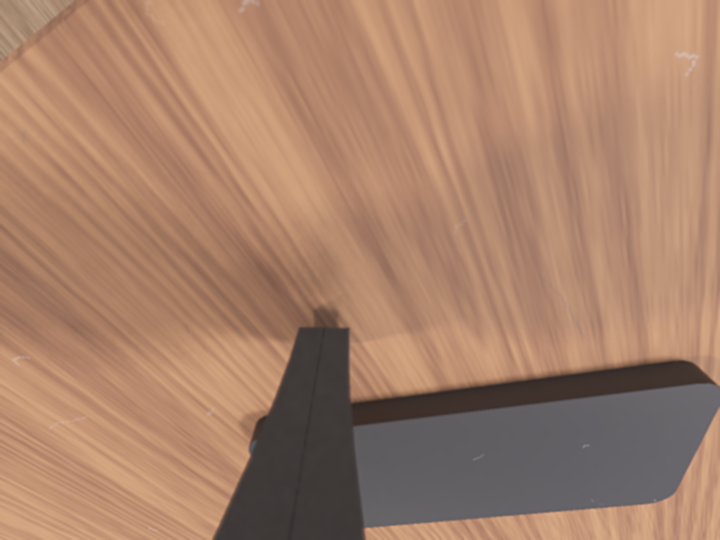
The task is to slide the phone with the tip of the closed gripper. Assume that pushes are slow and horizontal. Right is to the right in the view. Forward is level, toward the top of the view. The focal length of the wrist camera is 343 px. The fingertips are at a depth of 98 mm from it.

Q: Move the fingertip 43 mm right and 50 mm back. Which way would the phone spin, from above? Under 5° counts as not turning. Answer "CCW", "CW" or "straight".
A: straight

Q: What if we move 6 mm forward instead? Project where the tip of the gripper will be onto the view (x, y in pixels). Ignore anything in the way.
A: (324, 324)
